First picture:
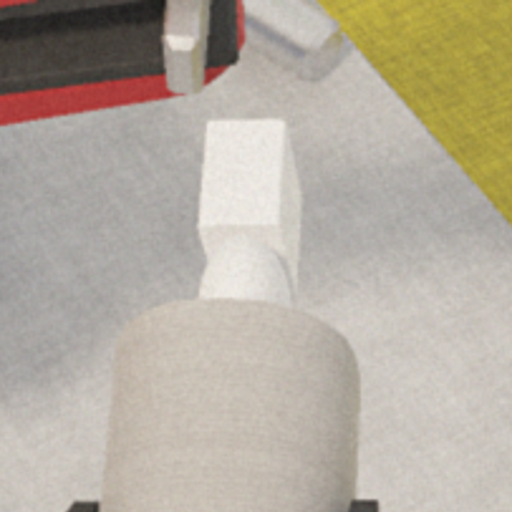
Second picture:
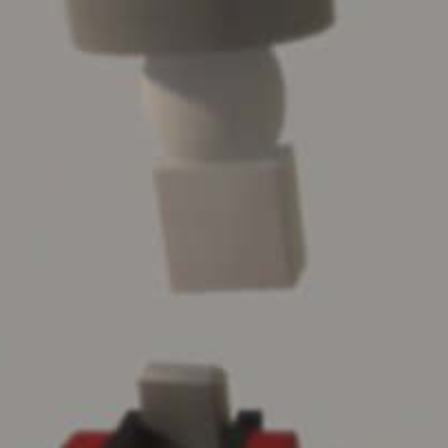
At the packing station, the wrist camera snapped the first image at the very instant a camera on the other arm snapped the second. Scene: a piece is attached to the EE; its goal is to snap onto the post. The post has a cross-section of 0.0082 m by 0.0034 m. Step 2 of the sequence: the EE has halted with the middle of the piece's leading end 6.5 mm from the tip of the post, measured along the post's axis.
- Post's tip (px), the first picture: [182, 72]
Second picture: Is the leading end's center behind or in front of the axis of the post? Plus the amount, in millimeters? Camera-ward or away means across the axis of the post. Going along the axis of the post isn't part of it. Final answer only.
Behind, 5.1 mm
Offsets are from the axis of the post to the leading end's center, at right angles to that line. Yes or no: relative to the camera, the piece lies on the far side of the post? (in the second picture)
Yes
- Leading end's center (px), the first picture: [255, 159]
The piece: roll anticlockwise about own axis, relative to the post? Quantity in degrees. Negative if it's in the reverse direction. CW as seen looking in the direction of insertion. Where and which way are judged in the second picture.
8
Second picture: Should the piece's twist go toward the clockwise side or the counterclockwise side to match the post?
clockwise
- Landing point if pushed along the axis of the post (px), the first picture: [259, 103]
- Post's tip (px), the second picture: [180, 367]
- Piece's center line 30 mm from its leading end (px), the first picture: [237, 433]
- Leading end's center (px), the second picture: [239, 279]
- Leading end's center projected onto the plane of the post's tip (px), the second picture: [245, 341]
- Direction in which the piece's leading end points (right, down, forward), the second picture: [0.06, 0.90, 0.44]
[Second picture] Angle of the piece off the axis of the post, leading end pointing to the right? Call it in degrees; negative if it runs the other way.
2
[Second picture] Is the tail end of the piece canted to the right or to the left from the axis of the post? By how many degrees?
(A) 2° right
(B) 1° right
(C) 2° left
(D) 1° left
C
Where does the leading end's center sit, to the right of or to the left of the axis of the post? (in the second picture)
Right
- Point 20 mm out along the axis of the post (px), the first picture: [166, 253]
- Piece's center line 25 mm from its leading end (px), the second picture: [203, 13]
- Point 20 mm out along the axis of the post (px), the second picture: [156, 159]
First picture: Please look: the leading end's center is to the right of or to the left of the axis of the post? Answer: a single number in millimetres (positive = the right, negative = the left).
7.4
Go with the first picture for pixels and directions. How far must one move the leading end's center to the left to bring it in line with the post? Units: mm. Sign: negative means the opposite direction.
7.4
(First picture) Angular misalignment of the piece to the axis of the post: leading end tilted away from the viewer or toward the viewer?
Away
